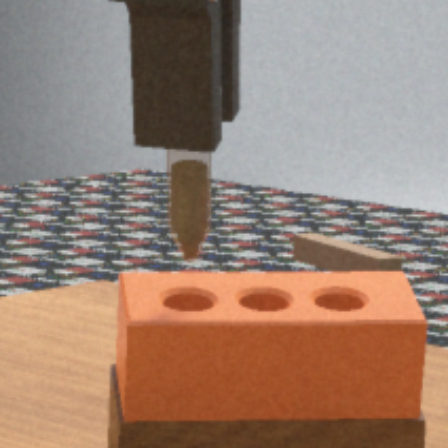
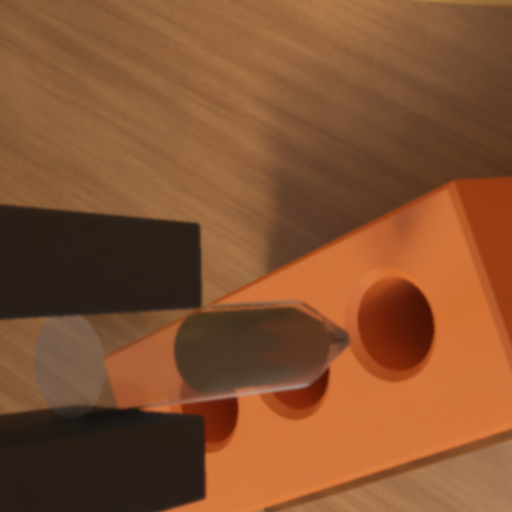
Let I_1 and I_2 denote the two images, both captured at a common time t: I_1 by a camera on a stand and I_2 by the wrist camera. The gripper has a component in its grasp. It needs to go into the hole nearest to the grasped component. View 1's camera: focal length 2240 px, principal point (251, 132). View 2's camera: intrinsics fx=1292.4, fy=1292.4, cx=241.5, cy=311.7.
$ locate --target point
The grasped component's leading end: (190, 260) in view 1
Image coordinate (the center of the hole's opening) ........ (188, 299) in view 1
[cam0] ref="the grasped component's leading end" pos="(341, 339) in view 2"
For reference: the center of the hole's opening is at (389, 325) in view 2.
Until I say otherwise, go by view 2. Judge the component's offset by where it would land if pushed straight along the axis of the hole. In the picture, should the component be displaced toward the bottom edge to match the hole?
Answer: No
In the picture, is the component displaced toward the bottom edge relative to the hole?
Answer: Yes
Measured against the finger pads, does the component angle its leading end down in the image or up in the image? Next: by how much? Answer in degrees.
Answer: 0°
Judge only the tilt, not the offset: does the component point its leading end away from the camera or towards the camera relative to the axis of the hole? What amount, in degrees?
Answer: away, 3°
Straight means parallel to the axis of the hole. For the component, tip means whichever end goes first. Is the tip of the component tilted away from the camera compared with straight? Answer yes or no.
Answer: yes
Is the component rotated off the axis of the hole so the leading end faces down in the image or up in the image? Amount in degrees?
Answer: down, 3°
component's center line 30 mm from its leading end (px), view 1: (189, 159)
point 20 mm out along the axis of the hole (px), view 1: (191, 231)
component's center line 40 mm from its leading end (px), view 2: (129, 359)
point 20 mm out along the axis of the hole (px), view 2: (297, 342)
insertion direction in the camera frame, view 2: [0.69, -0.11, 0.72]
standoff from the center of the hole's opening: 11.0 mm
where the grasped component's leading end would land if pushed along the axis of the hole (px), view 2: (390, 330)
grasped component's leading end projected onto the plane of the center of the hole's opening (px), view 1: (188, 298)
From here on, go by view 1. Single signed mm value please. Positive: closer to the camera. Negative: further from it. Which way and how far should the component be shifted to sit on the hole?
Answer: 0.8
